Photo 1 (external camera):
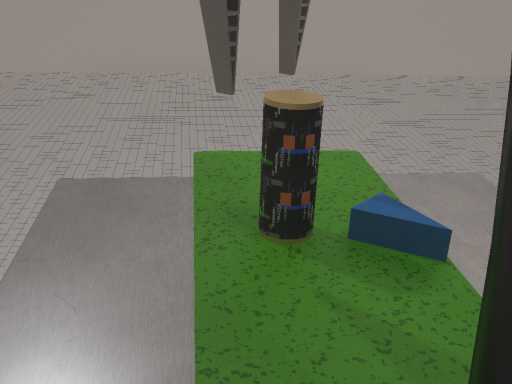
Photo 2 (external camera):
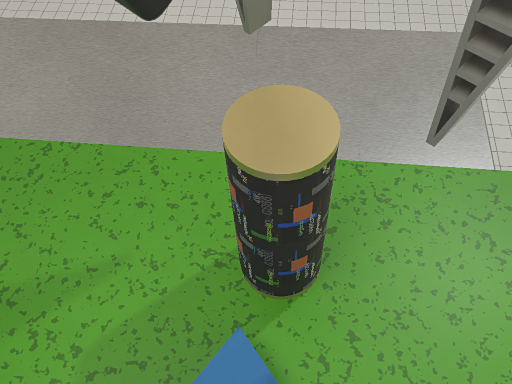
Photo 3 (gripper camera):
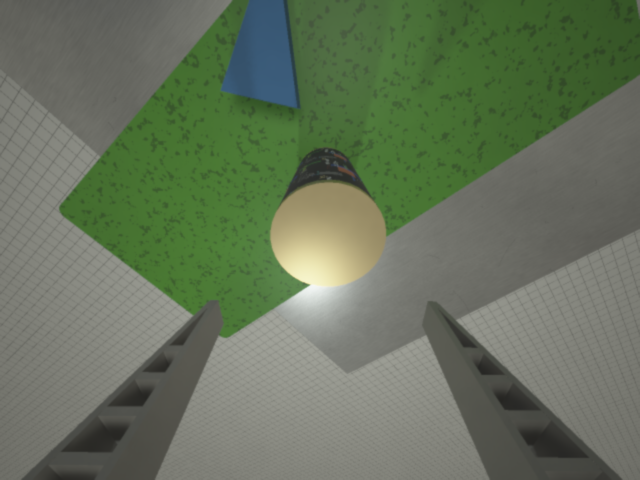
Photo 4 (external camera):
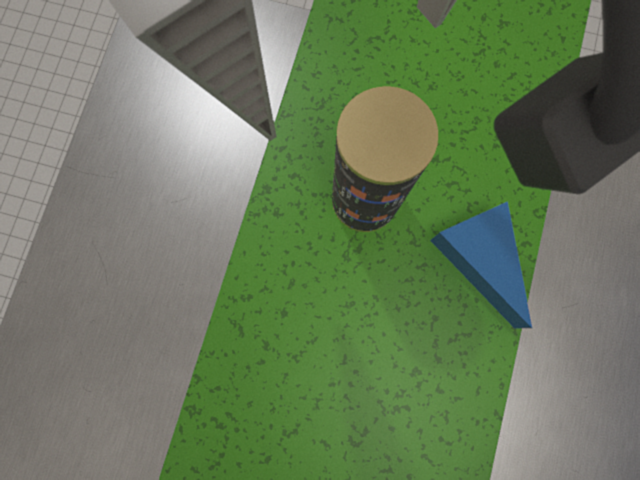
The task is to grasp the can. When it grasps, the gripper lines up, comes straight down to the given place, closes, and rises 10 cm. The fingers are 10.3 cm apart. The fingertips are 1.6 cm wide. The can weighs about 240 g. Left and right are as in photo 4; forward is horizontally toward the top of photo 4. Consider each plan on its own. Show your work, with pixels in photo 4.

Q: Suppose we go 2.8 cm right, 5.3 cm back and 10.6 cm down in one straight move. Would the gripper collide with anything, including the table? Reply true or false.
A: Path of the gripper's tip: (348, 70) to (379, 214)
Height above the table: 14.0 cm to 3.4 cm
Nothing is in the way.
Answer: false

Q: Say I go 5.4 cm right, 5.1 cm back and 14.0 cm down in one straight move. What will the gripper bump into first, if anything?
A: Path of the gripper's tip: (348, 70) to (408, 222)
Height above the table: 14.0 cm to 0.0 cm
After 15.0 cm, the body of the gripper hits the can at (403, 180).
Answer: The can

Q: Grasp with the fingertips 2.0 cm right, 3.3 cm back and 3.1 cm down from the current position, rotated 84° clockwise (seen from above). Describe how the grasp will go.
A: Open fingertips: (321, 89) and (444, 216)
Their height above the table: 10.9 cm
Way in: clear.
The fingers overlap it by 2.5 cm from their tips.
Width at the pads: 5.2 cm
Once gripped, the pads press on it head-on.
Weight: about 240 g
Center of mass: (374, 173), 0.1 cm horizontally from the middle of where it's gripped
The pads can hold that.
Answer: It's held firmly, and lifts cleanly.

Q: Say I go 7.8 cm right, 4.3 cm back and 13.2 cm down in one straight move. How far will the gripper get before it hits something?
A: Path of the gripper's tip: (348, 70) to (440, 210)
Height above the table: 14.0 cm to 0.8 cm
After 9.6 cm, a finger hits the can at (344, 179).
Answer: About 9.6 cm

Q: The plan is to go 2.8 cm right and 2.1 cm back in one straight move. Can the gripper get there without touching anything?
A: Path of the gripper's tip: (348, 70) to (403, 107)
Height above the table: 14.0 cm to 14.0 cm
Nothing is in the way.
Answer: Yes.

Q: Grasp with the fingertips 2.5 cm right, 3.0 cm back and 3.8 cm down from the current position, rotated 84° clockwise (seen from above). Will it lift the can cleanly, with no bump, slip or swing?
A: Open fingertips: (329, 91) and (449, 214)
Their height above the table: 10.2 cm
Way in: clear.
The fingers overlap it by 3.2 cm from their tips.
Width at the pads: 5.2 cm
Once gripped, the pads press on it head-on.
Weight: about 240 g
Center of mass: (374, 173), 0.5 cm horizontally from the middle of where it's gripped
The pads can hold that.
Answer: Yes.
